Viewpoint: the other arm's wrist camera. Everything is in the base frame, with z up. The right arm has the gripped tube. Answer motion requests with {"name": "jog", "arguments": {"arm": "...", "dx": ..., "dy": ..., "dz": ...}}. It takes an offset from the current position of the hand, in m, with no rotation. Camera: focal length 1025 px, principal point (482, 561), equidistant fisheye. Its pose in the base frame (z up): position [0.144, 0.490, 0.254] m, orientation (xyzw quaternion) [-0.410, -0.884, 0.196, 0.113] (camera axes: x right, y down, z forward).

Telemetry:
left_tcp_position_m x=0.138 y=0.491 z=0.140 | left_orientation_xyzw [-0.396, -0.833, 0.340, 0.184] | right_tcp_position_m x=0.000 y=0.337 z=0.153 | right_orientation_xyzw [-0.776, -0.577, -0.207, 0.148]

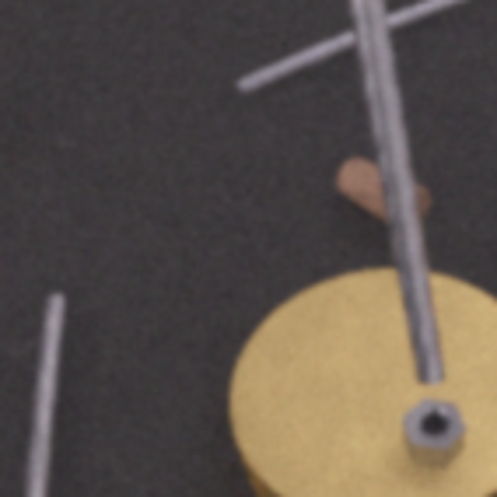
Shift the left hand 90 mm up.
{"name": "jog", "arguments": {"arm": "left", "dx": 0.000, "dy": 0.000, "dz": 0.090}}
